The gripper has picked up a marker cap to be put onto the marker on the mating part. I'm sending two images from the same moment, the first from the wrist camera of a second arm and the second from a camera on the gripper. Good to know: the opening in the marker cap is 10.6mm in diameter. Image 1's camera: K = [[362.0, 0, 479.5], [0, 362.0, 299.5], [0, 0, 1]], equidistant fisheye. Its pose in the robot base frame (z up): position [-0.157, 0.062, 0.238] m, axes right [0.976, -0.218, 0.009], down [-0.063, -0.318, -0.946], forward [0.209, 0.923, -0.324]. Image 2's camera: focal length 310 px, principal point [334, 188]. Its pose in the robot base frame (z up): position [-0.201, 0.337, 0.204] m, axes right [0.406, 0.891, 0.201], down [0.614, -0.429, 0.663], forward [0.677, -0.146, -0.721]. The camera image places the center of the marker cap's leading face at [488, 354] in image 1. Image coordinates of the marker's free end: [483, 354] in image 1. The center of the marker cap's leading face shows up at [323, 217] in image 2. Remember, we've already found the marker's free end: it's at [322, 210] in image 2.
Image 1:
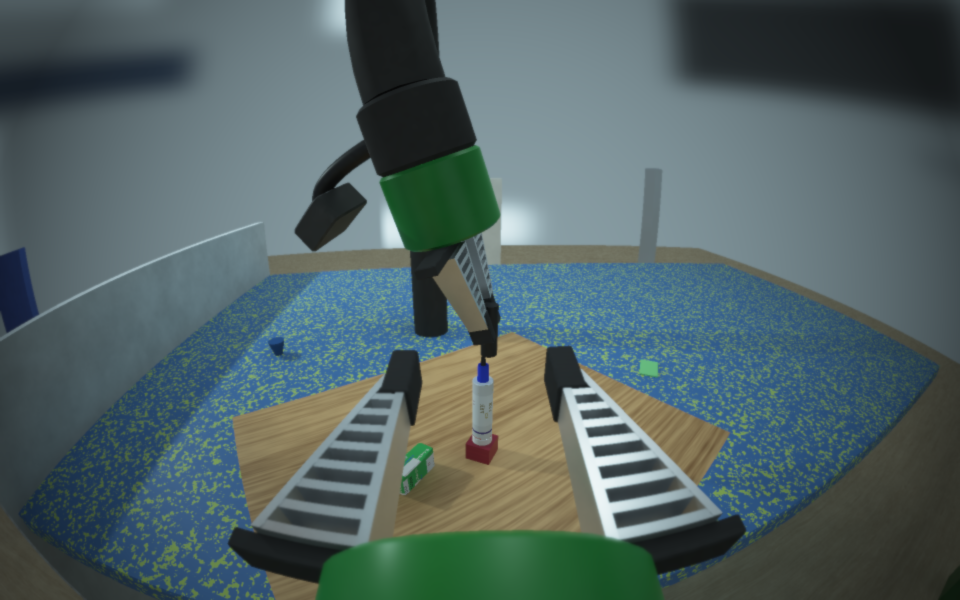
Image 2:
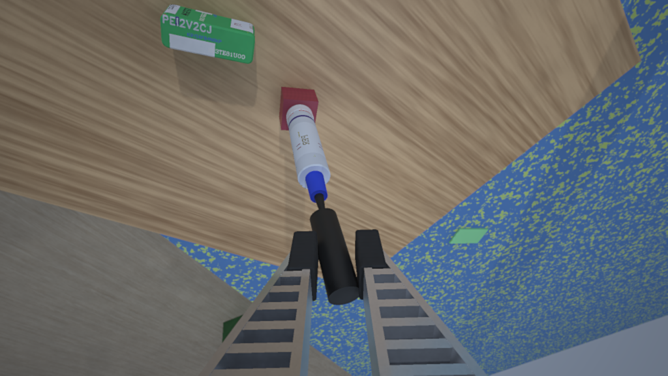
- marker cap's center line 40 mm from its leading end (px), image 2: [344, 294]
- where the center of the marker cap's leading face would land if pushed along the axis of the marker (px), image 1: [488, 354]
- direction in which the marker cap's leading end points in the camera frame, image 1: [-0.02, 0.95, 0.30]
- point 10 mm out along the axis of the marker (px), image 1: [483, 342]
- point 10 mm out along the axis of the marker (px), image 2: [326, 226]
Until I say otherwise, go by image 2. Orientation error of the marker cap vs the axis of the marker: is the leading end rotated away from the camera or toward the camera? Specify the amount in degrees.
0 degrees
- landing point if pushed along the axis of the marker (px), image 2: [323, 216]
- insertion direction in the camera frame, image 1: [-0.01, 0.95, 0.32]
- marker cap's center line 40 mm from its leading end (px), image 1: [490, 305]
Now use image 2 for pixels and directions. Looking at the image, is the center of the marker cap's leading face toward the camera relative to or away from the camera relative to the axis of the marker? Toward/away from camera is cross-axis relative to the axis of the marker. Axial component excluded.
away
